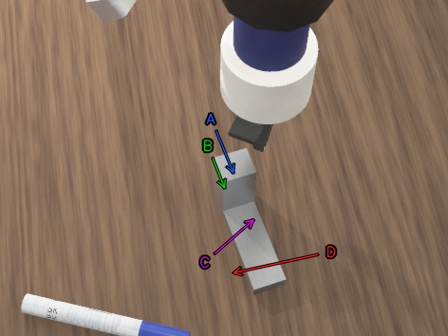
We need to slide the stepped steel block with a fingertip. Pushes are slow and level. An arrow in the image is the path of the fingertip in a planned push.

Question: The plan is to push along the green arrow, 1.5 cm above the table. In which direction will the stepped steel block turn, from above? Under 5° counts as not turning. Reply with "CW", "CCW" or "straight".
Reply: straight
